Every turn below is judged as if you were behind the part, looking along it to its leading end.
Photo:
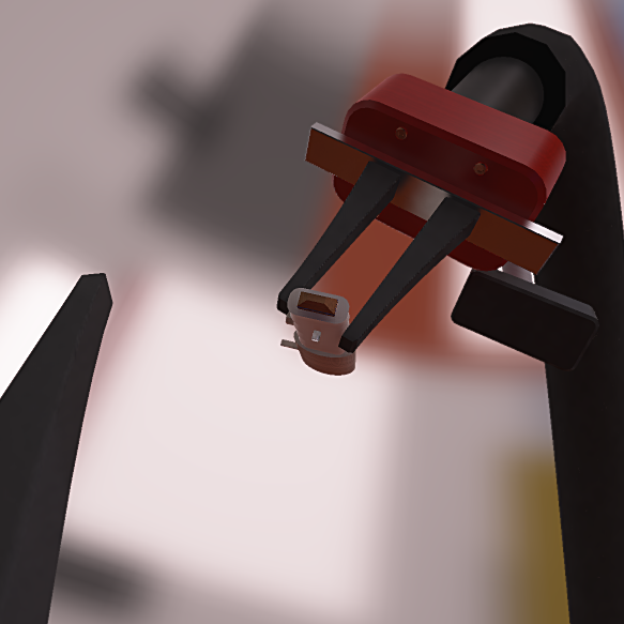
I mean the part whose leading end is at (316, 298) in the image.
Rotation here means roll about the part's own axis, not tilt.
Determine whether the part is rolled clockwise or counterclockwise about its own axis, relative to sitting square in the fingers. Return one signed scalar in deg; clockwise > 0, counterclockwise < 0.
+18

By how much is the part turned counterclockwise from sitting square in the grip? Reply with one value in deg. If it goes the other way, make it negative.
-18
